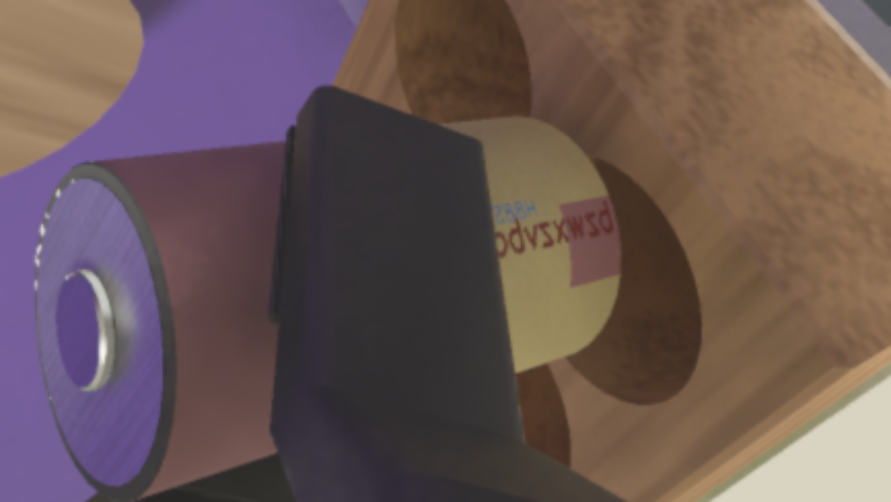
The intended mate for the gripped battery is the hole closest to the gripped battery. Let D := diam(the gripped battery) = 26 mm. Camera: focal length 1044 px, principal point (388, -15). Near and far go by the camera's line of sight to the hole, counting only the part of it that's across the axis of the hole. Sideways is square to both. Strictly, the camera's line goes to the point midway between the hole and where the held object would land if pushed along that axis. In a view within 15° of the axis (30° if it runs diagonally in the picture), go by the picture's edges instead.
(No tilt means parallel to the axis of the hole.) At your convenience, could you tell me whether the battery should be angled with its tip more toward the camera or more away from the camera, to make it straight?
Toward
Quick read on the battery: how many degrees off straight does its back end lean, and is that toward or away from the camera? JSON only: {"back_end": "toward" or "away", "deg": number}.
{"back_end": "toward", "deg": 10}
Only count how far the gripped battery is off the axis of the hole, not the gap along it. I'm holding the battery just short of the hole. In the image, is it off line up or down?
up
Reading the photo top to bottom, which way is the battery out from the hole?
Toward the top
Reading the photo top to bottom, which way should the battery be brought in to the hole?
Toward the bottom
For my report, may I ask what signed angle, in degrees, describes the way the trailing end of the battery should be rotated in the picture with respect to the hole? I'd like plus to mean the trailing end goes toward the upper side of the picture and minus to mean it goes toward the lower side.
-6°
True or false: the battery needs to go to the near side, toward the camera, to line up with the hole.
True
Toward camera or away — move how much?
2 mm toward the camera.
